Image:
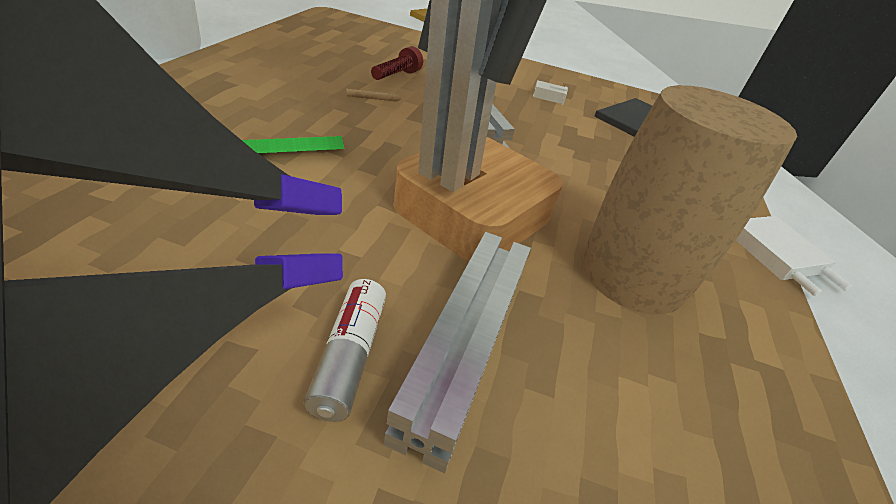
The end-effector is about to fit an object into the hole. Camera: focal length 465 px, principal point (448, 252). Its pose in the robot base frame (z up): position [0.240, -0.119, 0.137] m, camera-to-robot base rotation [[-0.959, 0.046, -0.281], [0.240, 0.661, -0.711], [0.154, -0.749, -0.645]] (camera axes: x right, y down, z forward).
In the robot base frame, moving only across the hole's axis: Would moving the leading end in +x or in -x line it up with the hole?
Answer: -x
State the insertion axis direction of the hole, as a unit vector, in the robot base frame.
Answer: [0.00, 0.00, -1.00]
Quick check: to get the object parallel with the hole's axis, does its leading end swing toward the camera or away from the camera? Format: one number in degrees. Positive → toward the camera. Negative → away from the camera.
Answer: 3
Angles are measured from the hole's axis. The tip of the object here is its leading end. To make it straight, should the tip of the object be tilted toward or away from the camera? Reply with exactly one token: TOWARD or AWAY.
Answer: TOWARD
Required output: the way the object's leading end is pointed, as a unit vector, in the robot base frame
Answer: [-0.05, -0.03, -1.00]
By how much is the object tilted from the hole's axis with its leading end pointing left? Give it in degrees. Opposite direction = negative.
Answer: -2
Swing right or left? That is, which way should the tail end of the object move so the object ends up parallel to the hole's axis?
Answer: right
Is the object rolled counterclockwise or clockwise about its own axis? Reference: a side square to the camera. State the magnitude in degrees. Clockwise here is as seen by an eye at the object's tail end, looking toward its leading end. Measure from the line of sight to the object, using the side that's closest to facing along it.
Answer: 33° clockwise
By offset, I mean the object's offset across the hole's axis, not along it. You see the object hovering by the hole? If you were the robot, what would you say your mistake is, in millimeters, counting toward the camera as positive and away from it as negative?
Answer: +14.9 mm
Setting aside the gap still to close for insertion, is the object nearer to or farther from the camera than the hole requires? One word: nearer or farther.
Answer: nearer
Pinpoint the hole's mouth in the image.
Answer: (458, 170)
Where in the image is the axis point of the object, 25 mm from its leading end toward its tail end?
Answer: (455, 123)
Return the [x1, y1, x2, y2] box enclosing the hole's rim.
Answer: [428, 155, 487, 187]
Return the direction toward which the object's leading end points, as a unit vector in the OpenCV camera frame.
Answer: [-0.11, 0.73, 0.68]
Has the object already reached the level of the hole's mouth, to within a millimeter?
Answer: no
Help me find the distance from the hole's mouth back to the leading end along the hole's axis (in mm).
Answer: 6.3
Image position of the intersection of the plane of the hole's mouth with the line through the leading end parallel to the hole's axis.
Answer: (447, 185)
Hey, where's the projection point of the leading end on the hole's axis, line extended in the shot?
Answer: (460, 159)
